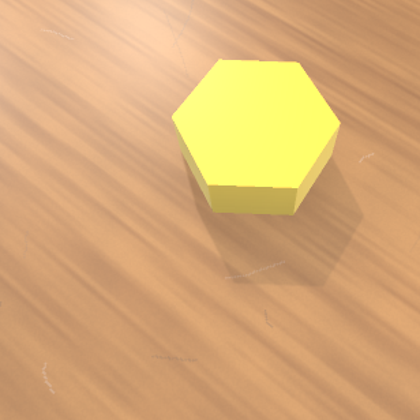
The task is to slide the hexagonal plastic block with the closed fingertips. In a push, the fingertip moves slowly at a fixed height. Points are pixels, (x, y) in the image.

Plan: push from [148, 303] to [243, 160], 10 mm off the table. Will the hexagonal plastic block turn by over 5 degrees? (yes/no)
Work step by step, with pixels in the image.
In the image, it goes mostly up.
The center of mass is at [256, 137].
The push's line passes through the center of mass.
Pushing up, through the center of mass, slides it with almost no turn.
Answer: no
